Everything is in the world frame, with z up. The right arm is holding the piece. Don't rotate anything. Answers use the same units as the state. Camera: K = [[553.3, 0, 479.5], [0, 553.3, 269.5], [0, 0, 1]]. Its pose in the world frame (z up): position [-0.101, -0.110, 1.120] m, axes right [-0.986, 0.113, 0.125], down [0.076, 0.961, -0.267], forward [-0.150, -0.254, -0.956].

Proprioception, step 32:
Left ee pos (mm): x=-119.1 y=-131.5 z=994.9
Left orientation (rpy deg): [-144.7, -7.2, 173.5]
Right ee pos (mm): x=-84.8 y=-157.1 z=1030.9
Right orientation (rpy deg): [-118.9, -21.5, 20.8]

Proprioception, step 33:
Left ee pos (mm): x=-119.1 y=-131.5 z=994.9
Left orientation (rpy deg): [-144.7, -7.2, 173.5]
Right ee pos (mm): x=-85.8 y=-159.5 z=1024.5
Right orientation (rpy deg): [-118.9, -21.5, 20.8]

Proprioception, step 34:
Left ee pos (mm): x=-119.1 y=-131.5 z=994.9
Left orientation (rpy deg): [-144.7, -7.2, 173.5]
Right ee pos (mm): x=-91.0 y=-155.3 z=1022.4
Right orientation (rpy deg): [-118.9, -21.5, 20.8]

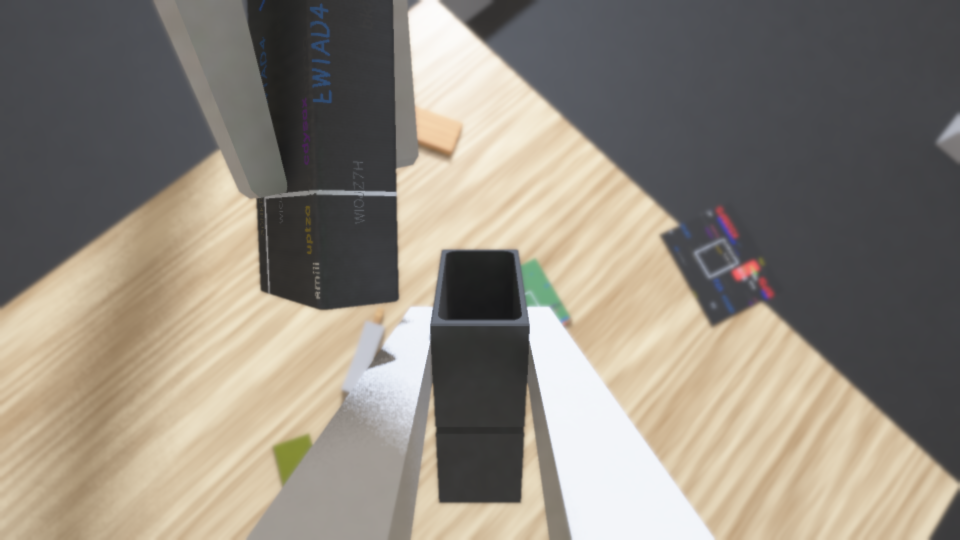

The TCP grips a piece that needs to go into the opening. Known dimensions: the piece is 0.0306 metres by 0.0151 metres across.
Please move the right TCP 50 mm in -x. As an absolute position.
x=-141.0 y=-155.3 z=1022.4
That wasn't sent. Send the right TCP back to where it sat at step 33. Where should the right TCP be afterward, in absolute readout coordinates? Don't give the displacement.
x=-85.8 y=-159.5 z=1024.5
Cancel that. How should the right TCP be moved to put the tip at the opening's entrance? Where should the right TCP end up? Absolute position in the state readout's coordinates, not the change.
x=-122.4 y=-158.8 z=1009.9
